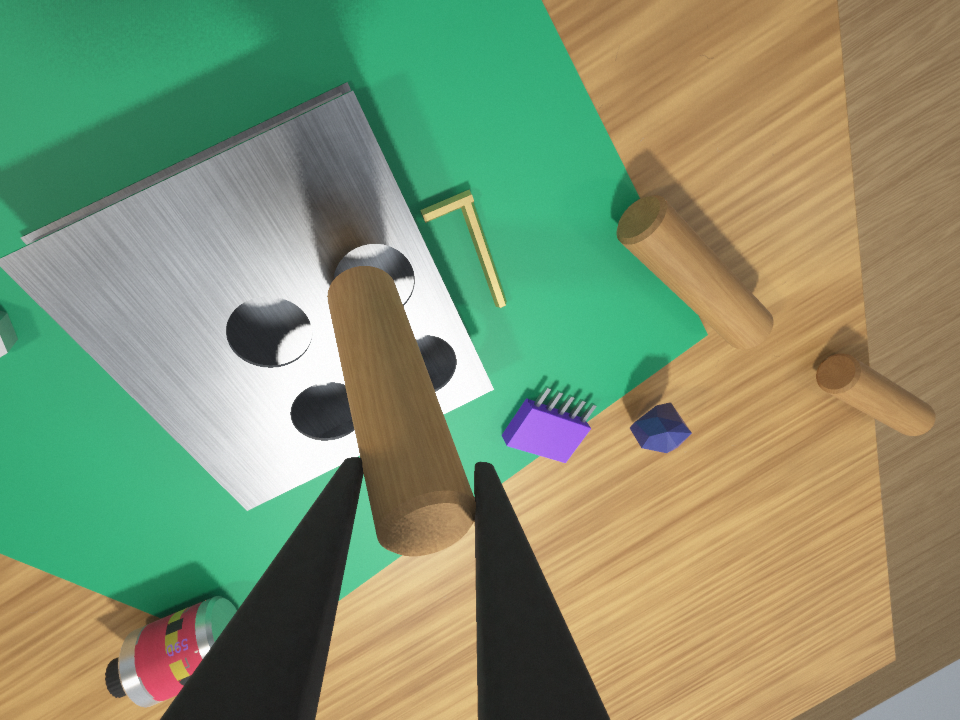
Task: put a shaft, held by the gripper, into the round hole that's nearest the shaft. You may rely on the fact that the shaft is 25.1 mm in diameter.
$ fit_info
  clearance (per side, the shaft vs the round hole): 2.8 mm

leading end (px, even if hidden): (361, 292)
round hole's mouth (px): (374, 282)
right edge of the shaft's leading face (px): (389, 285)
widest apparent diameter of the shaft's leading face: 58 px
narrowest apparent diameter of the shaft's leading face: 48 px
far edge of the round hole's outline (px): (384, 317)
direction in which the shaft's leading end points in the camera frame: [-0.31, -0.64, 0.70]
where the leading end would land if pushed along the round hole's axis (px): (359, 283)
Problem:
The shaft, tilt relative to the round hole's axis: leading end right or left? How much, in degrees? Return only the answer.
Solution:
left, 1°
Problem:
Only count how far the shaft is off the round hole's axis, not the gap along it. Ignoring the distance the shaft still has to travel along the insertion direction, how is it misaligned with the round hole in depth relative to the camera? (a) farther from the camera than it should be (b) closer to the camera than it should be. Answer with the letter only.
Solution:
b
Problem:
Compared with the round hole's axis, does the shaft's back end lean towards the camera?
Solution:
no
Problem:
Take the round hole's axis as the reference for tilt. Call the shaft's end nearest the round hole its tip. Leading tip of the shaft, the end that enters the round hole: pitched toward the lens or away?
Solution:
Toward the lens
